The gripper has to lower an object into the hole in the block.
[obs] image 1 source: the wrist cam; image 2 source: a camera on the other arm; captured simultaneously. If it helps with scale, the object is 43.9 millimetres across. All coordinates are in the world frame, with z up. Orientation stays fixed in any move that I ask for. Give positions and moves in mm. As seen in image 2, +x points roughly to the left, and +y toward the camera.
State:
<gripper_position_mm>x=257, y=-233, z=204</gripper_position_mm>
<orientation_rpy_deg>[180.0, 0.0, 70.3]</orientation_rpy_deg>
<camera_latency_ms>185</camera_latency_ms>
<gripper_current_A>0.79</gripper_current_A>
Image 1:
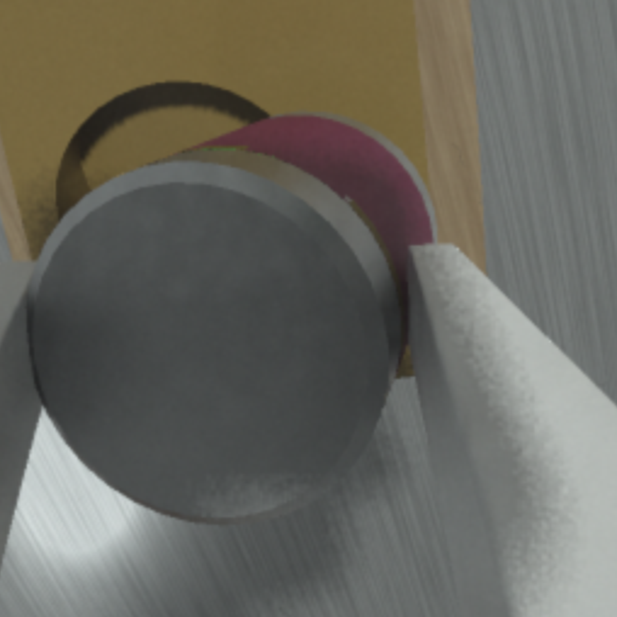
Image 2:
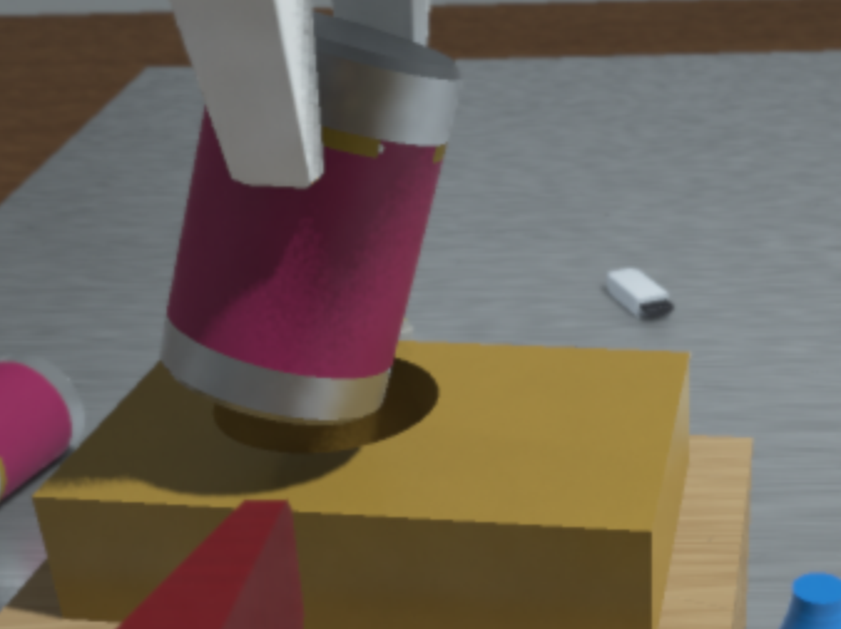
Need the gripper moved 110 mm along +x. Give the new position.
x=367, y=-233, z=204

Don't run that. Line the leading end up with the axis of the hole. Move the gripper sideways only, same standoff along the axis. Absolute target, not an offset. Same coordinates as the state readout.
x=249, y=-256, z=204

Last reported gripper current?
0.79 A
